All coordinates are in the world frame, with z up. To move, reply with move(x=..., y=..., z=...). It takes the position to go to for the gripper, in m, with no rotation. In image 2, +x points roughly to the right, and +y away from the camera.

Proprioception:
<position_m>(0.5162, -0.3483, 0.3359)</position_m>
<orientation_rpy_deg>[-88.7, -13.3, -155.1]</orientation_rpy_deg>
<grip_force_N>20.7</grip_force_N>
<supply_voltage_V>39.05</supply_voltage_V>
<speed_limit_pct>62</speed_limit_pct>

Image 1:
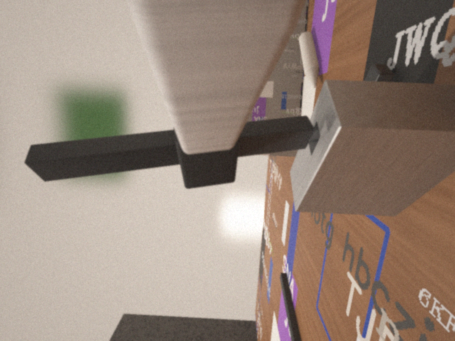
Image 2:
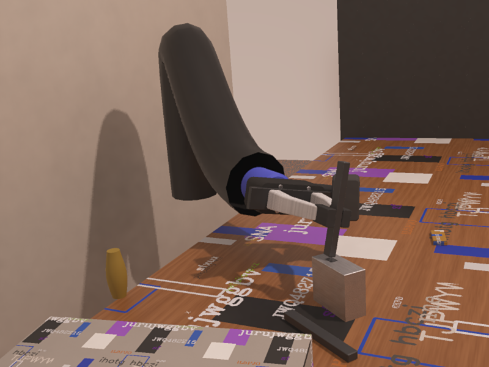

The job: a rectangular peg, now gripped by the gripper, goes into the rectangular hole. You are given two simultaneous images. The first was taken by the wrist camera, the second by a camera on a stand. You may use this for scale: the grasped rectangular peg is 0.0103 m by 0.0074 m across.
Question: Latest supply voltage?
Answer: 39.05 V

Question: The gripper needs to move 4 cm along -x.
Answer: move(x=0.4762, y=-0.3483, z=0.3359)
